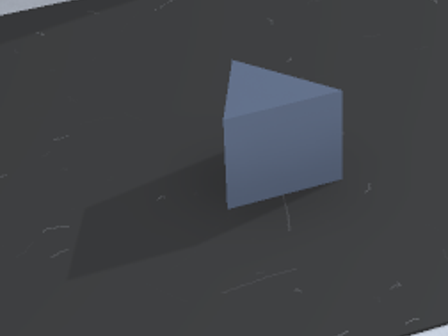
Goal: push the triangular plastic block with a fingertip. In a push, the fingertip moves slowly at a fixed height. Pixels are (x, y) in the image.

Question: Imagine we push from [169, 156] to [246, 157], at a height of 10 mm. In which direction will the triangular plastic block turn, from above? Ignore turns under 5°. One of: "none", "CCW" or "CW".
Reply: none
